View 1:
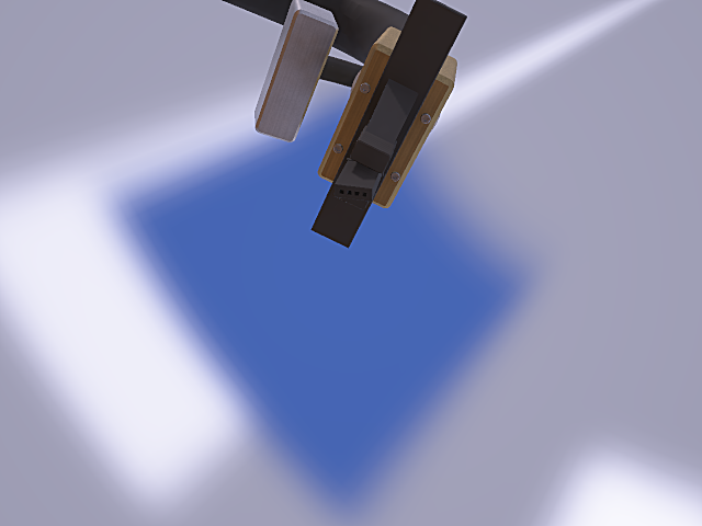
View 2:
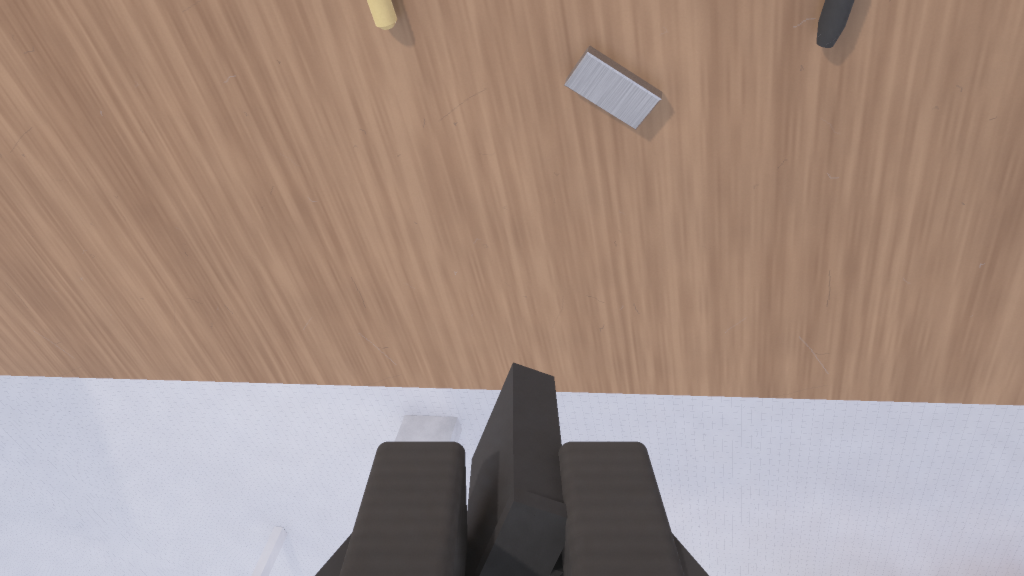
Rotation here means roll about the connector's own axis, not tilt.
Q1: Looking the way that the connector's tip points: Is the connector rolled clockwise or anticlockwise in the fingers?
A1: Clockwise

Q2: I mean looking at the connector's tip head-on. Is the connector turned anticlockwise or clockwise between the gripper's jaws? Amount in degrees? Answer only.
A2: Anticlockwise, 21 deg

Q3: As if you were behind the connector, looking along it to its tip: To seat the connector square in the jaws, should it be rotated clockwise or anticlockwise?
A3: Anticlockwise
